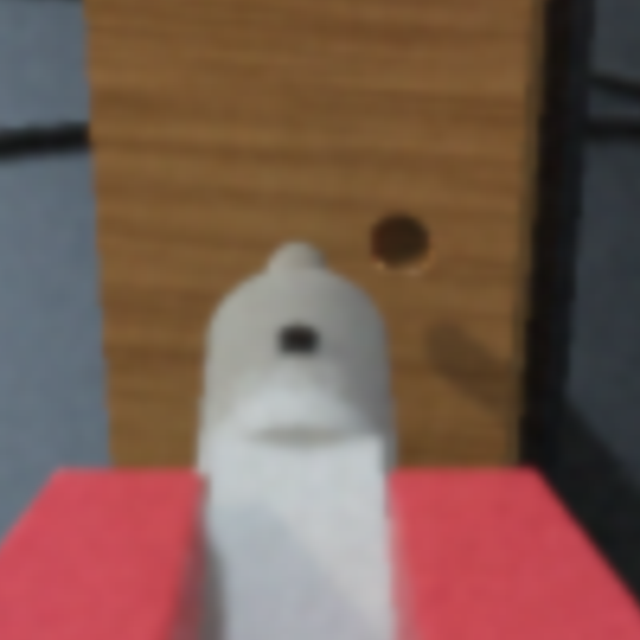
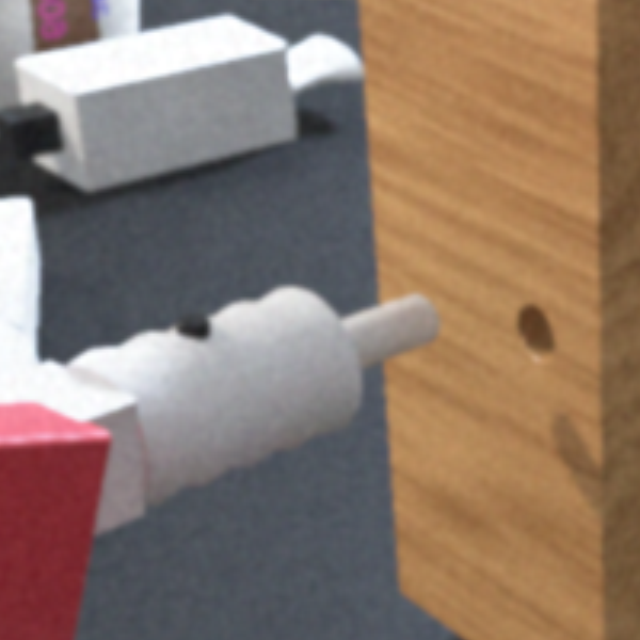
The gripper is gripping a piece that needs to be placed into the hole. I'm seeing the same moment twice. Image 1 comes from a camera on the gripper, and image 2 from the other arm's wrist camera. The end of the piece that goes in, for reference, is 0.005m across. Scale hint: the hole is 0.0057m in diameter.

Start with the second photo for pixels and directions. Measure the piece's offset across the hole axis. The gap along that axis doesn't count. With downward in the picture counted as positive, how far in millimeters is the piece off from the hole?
-4.7 mm
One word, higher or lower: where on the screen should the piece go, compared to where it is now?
lower
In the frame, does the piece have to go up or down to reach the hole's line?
It has to go down in the frame.
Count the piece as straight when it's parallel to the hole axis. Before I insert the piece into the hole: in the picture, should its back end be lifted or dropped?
Lifted
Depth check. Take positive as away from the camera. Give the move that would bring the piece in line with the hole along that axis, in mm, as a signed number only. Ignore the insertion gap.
-5.8
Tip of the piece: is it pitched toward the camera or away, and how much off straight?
Away, 12.5°
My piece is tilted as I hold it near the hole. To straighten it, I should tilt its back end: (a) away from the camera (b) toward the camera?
a
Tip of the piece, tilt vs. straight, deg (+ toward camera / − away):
-12.5°
